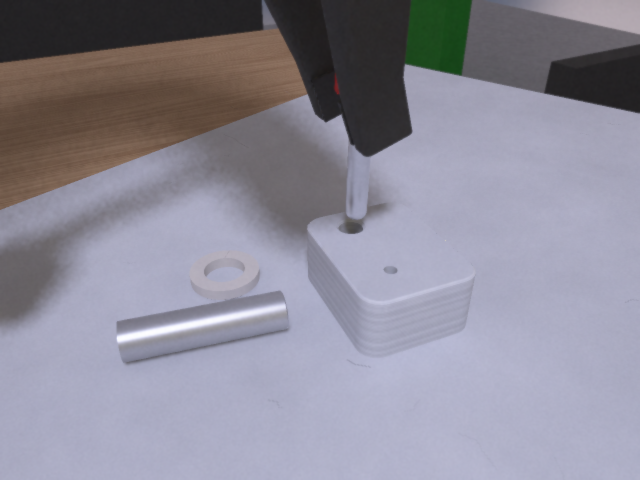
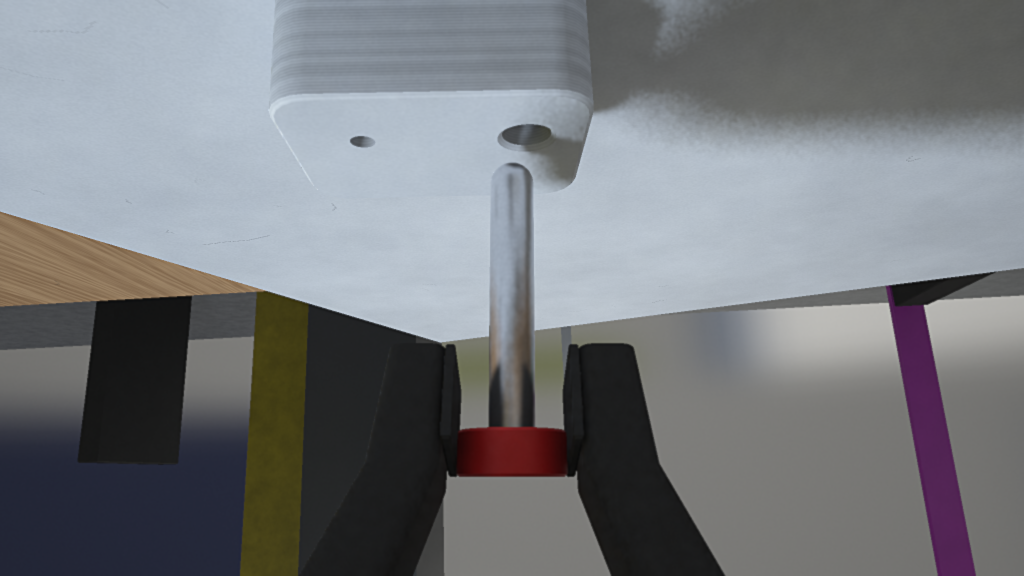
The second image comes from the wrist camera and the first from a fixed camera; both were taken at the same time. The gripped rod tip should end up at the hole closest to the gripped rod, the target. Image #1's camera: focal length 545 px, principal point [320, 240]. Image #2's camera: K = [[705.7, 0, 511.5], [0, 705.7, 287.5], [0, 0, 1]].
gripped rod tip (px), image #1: [355, 218]
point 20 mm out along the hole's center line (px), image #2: [531, 238]

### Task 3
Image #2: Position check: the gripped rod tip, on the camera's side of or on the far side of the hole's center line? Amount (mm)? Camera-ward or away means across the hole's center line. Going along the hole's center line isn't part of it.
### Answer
far side, 0.2 mm
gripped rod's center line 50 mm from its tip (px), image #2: [511, 435]
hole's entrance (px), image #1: [350, 226]
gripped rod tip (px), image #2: [511, 164]
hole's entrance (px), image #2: [526, 138]
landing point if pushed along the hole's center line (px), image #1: [355, 229]
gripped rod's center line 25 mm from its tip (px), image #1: [359, 158]

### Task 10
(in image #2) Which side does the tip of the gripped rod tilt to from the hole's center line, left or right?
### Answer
right
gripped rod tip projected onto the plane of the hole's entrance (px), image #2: [510, 139]
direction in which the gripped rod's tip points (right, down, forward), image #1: [-0.01, 0.82, 0.57]
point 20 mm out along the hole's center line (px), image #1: [352, 179]

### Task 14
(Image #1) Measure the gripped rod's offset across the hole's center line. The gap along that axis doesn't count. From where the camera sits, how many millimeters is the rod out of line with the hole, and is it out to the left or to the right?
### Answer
1.7 mm, to the right
